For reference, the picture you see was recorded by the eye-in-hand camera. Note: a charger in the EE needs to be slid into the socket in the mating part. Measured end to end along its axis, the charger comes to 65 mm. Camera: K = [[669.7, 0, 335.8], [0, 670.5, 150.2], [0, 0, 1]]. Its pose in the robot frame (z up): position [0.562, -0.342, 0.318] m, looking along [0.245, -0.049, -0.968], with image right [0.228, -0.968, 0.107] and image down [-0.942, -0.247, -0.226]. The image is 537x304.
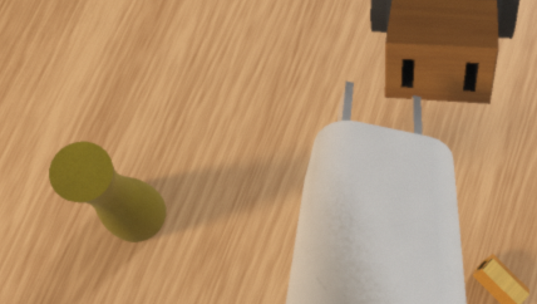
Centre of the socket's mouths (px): (439, 75)
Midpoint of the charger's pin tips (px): (379, 101)
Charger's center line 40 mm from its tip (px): (373, 270)
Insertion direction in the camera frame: [0.14, -0.70, 0.70]
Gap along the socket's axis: 13.8 mm
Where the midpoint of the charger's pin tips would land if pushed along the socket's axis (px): (386, 56)
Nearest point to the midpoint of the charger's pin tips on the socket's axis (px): (436, 120)
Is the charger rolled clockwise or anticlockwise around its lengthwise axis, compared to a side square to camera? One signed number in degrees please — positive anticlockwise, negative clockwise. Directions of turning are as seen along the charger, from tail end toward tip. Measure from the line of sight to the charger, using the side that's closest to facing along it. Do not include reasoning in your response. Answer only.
-13
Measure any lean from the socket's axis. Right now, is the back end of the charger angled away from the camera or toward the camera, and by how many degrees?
Toward the camera, 4 degrees
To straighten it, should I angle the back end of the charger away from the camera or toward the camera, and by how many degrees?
Away from the camera, 4 degrees
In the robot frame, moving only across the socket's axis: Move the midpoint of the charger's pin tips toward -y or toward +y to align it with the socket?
-y
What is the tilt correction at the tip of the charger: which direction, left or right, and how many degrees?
Right, 4°
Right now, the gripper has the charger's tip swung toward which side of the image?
Left
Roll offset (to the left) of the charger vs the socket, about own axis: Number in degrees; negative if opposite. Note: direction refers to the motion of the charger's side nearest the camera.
-14
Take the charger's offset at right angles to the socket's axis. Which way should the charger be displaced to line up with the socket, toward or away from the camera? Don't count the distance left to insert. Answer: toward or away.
away
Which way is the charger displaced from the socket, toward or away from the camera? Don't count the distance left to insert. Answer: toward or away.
toward
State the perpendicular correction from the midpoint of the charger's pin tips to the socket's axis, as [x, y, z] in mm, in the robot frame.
[-0.6, -11.5, -1.0]
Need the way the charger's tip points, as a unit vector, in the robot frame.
[0.82, 0.06, -0.57]
